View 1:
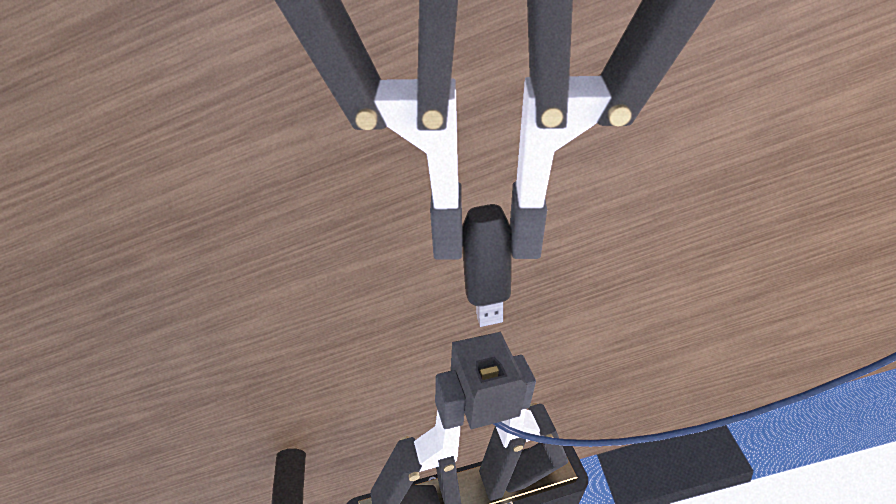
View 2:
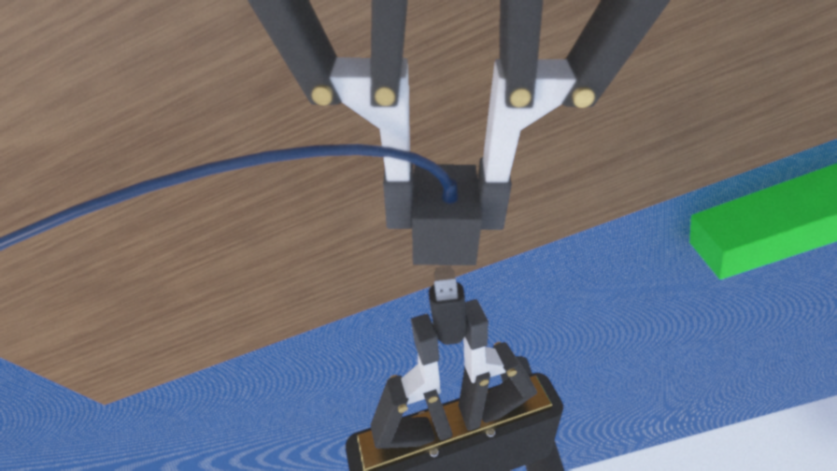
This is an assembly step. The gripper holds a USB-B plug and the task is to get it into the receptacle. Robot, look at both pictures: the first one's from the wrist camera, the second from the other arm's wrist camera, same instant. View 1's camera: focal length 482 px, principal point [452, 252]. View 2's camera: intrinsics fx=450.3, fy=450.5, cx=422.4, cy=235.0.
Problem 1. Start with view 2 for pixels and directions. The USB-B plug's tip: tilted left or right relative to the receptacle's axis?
Left
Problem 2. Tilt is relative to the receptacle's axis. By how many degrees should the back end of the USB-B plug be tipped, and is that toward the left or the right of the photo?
6.2°, toward the left.
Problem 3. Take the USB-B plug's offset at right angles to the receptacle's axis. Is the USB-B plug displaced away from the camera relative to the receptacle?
Yes
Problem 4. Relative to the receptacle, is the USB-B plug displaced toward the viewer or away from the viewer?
Away from the viewer
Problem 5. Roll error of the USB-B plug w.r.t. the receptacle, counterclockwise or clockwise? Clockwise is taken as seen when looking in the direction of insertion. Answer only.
Clockwise
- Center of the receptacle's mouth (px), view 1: [489, 369]
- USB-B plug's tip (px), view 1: [488, 317]
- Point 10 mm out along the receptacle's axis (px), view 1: [492, 351]
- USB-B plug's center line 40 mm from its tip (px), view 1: [486, 226]
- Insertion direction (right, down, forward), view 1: [-0.04, 0.77, 0.64]
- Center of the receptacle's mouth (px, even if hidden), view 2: [446, 248]
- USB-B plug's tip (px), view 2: [444, 273]
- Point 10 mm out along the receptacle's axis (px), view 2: [445, 267]
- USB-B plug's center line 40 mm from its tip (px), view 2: [450, 330]
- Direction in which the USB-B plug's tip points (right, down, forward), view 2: [-0.11, -0.70, -0.71]
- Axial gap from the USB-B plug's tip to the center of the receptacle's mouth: 21 mm
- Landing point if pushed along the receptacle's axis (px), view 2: [446, 234]
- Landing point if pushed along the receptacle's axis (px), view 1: [483, 355]
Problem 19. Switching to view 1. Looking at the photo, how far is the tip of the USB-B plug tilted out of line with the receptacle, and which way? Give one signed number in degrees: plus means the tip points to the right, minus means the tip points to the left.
5.7°
